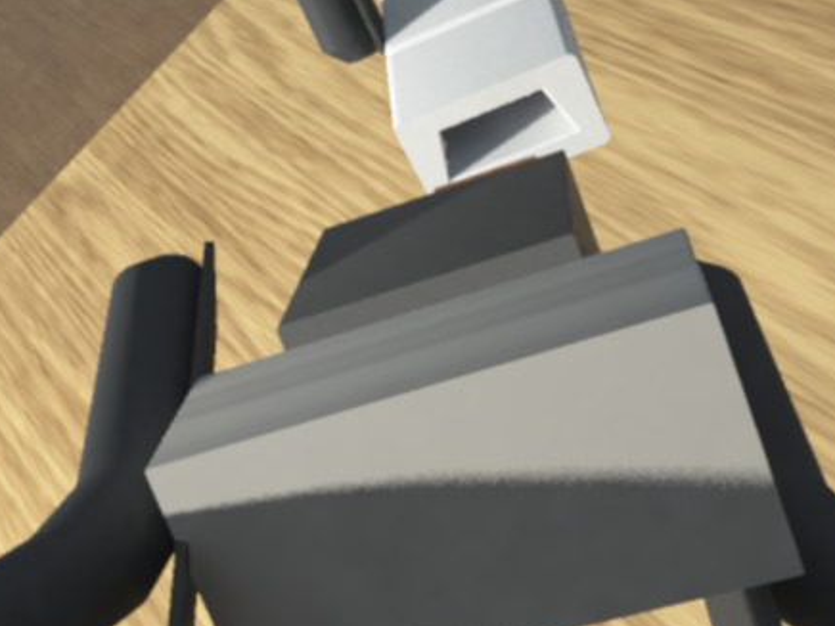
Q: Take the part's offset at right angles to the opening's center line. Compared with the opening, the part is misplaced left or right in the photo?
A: Left
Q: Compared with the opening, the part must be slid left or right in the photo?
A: Right
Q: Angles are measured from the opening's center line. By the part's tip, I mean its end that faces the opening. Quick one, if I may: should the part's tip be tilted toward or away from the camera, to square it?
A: Toward
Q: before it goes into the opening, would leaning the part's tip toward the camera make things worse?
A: no
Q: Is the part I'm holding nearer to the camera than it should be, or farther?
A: It's nearer than it should be.
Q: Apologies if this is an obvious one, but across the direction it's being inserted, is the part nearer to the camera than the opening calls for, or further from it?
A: nearer
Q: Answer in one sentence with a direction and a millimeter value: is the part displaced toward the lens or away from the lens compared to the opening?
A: It is displaced 1.4 mm toward the lens.
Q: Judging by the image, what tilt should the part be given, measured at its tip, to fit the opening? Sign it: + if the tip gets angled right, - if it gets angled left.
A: -4°
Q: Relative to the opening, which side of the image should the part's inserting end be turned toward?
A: Left
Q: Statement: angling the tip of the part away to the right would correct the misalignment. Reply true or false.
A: false
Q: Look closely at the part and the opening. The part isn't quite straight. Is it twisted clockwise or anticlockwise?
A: clockwise
